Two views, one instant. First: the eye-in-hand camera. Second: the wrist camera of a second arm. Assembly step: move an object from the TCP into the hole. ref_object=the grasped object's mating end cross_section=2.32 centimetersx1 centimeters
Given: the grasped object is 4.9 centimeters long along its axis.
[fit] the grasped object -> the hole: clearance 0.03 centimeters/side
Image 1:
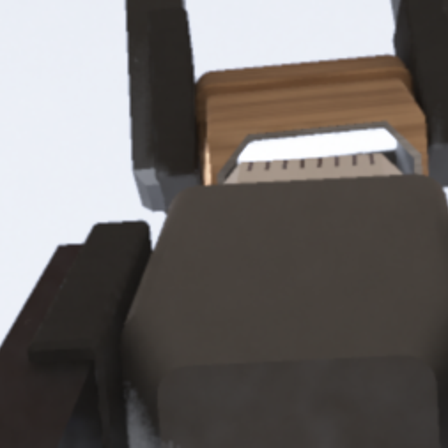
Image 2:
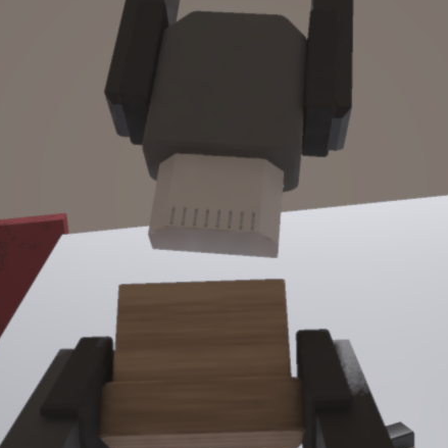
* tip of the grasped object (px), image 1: (314, 197)
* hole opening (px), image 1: (320, 175)
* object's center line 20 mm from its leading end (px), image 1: (309, 269)
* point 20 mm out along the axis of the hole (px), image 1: (339, 238)
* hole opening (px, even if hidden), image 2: (204, 297)
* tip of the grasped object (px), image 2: (212, 242)
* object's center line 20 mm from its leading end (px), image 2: (224, 147)
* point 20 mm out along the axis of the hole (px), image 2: (203, 195)
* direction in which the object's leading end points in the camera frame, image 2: [-0.09, 0.87, -0.49]
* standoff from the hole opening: 9.7 mm
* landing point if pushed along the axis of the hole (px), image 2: (213, 294)
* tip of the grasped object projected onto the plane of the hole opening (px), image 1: (306, 168)
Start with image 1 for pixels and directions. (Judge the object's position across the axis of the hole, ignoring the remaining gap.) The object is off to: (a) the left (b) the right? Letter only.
a
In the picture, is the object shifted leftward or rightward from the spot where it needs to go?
It's shifted leftward.
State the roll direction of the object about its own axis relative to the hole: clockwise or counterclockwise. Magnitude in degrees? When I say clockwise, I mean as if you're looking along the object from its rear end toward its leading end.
0 degrees
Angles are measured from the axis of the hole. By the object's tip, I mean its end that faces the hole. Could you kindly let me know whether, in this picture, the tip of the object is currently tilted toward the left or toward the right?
The tip is tilted toward the right.
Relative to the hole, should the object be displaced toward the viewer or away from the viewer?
Away from the viewer
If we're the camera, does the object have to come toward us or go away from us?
away from us
